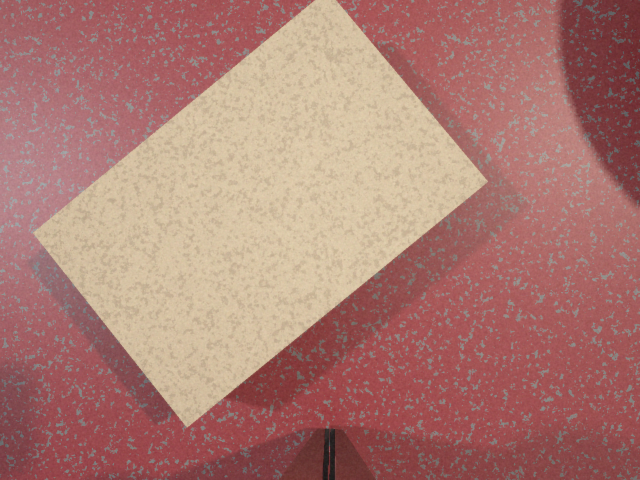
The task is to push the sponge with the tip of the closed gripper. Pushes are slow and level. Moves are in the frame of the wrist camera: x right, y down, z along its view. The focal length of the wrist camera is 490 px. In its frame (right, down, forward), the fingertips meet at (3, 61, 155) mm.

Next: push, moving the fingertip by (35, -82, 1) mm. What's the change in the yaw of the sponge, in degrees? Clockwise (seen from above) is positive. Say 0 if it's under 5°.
-13

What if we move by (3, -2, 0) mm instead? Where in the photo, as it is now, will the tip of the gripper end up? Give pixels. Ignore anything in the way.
(340, 428)
